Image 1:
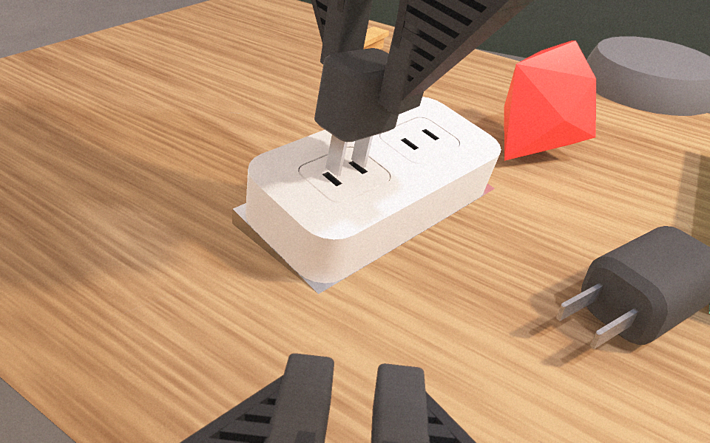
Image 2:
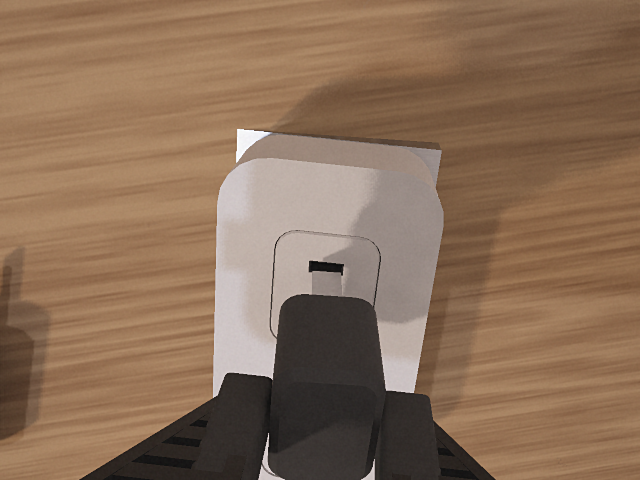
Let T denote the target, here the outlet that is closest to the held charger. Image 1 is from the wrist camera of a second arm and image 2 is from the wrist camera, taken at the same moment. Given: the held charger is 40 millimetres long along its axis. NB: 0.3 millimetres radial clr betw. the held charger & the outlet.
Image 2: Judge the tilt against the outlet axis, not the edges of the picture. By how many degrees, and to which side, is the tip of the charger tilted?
5° to the left

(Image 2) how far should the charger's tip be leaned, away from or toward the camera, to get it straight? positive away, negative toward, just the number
+6°
